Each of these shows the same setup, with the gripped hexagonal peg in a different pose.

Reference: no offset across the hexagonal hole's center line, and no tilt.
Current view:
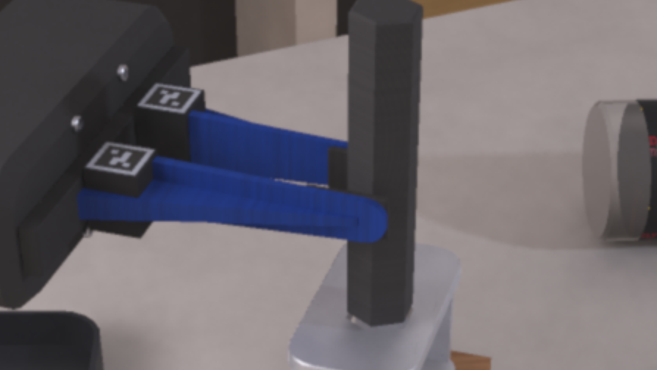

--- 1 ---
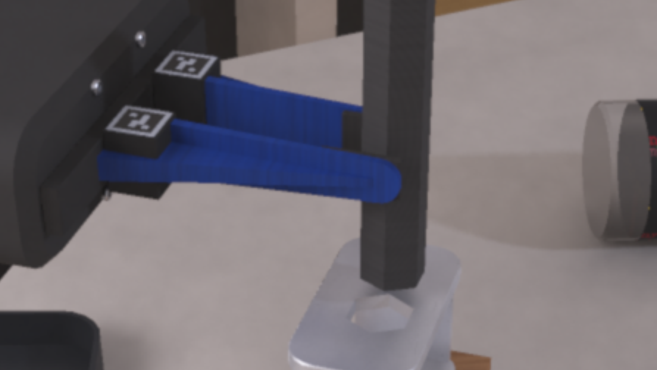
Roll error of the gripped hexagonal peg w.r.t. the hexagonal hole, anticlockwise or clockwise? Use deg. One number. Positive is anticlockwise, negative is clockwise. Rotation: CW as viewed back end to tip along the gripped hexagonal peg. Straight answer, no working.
0.0

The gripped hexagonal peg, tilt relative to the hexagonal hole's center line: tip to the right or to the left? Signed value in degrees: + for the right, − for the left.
-0.1

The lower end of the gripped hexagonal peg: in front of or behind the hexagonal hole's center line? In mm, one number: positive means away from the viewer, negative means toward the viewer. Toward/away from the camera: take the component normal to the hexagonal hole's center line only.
12.4
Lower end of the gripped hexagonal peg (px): [392, 276]
